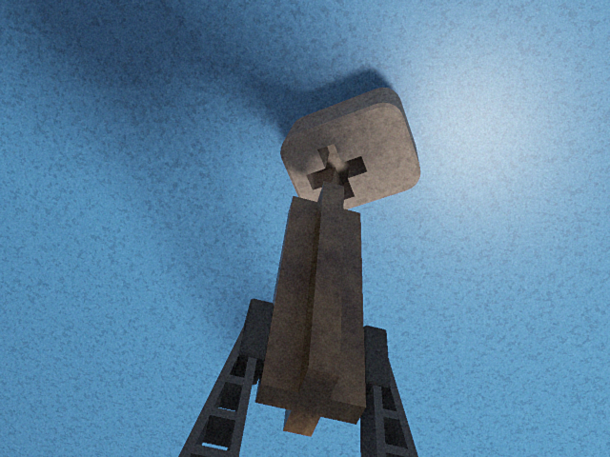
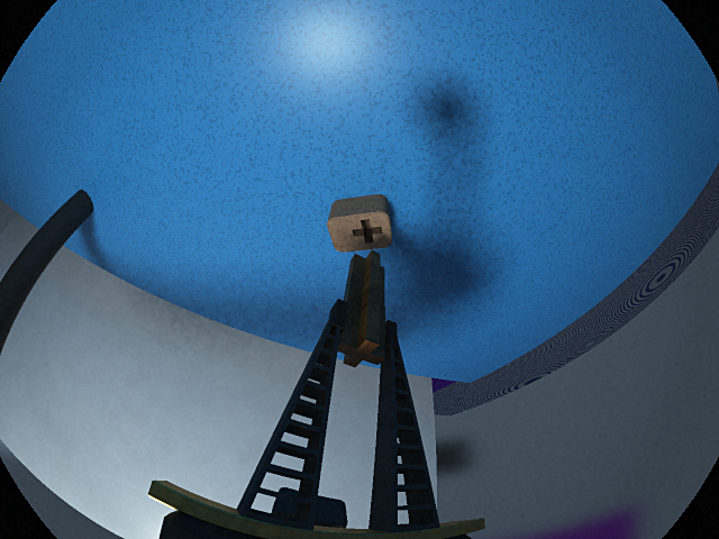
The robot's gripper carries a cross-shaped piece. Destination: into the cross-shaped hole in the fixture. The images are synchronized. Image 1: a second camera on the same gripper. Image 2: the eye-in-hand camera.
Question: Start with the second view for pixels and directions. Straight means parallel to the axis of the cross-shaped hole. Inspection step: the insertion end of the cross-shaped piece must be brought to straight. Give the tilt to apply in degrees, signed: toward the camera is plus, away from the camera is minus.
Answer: 10°
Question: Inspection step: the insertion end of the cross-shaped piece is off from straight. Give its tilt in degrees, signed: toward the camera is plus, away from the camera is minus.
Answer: -10°
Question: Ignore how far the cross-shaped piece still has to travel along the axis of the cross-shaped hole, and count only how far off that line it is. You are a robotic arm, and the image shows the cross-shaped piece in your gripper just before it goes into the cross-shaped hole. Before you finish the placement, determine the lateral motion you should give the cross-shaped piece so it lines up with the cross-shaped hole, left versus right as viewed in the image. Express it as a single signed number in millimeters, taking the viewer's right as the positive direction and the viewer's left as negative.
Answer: -1.3 mm
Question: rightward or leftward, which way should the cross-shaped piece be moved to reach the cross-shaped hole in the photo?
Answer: leftward
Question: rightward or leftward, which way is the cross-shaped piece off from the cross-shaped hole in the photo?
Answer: rightward
